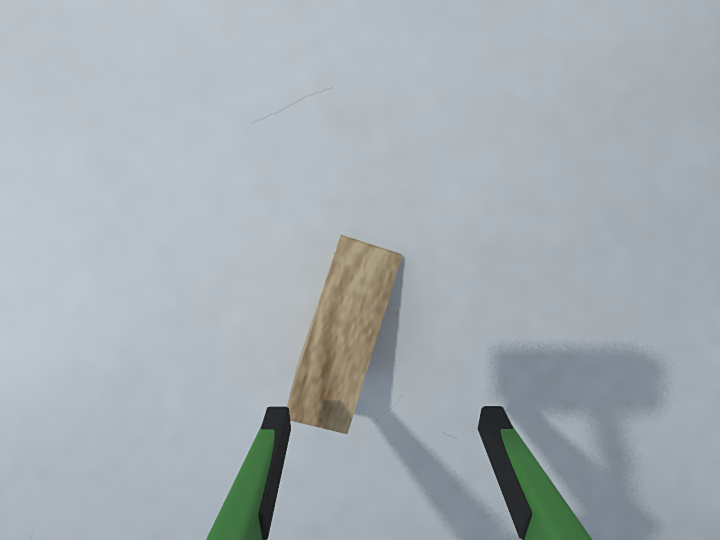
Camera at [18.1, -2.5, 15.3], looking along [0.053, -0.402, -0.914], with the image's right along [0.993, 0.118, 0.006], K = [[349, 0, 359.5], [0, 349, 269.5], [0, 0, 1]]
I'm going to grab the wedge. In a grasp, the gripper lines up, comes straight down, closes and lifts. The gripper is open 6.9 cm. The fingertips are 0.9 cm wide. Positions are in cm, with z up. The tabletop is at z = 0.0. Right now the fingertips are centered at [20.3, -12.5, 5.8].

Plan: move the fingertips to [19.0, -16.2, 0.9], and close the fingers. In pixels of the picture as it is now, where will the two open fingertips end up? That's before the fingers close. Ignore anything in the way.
[278, 394] and [407, 394]

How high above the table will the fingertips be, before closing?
0.9 cm

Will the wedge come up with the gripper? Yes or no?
No

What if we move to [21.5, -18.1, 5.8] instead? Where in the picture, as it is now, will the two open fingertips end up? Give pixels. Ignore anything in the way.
[312, 516] and [472, 516]

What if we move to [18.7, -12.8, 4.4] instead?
[255, 392] and [425, 391]

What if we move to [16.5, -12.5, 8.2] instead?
[149, 469] and [380, 468]
